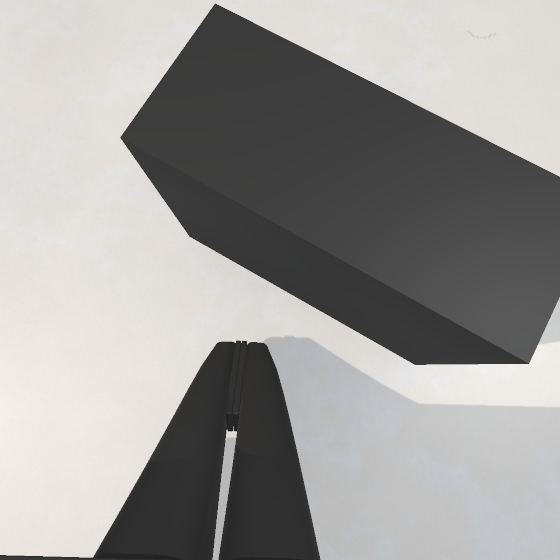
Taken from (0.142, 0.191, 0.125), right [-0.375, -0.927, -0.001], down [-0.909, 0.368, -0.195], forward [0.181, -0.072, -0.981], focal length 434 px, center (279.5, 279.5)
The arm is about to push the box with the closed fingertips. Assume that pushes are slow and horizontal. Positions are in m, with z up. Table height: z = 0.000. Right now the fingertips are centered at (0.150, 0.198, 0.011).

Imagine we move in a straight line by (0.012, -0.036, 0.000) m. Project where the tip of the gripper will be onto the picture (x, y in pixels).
(349, 255)

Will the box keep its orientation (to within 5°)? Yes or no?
No
